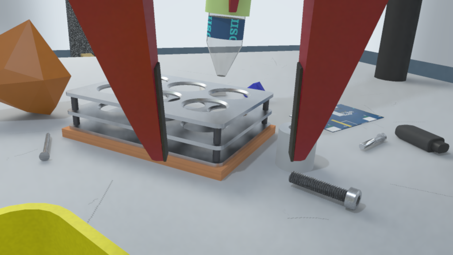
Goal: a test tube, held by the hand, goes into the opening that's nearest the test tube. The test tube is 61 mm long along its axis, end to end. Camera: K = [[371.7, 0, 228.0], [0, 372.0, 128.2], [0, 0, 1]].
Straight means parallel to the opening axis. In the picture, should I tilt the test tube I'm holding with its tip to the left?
No
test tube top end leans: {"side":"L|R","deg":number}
{"side":"R","deg":3}
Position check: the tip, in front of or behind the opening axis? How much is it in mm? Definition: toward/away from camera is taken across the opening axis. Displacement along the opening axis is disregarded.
Hard to tell from this view: probably between 8.0 mm in front and 6.0 mm behind. I'd look again from closer, or from another side.
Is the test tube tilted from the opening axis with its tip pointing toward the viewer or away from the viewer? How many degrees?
Toward, 1 deg
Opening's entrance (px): (229, 93)
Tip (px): (221, 75)
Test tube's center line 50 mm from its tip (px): (227, 10)
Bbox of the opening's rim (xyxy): [210, 88, 248, 98]
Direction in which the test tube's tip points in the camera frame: [-0.10, 0.94, 0.33]
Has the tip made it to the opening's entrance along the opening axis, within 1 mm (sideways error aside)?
No
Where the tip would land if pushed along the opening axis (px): (220, 93)
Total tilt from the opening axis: 3 deg
